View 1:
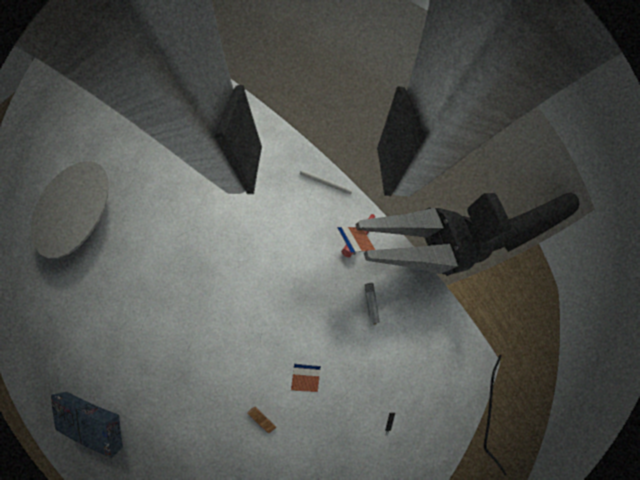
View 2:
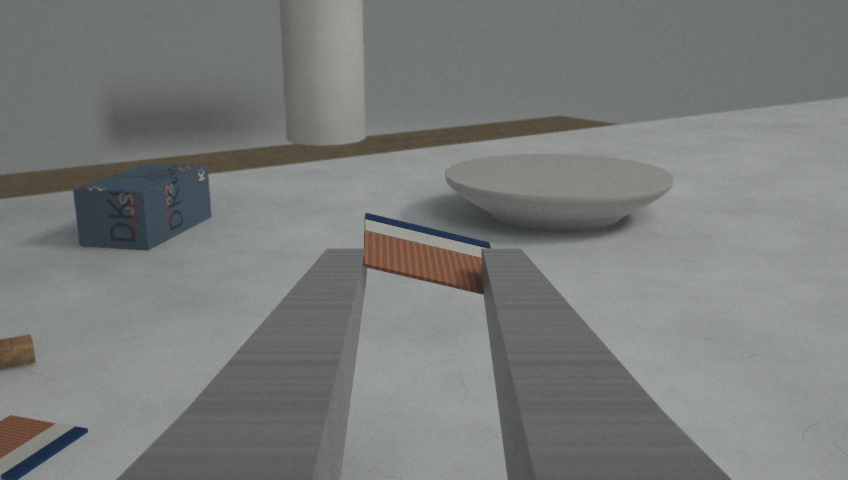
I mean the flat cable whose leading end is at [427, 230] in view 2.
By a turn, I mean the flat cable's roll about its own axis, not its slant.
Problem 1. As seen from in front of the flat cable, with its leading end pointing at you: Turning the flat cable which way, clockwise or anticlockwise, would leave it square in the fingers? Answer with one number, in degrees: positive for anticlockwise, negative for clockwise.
-15
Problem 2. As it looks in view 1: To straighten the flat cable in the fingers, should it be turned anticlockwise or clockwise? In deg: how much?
15° clockwise
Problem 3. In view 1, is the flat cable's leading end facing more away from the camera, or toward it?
toward
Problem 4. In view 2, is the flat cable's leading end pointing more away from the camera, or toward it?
away
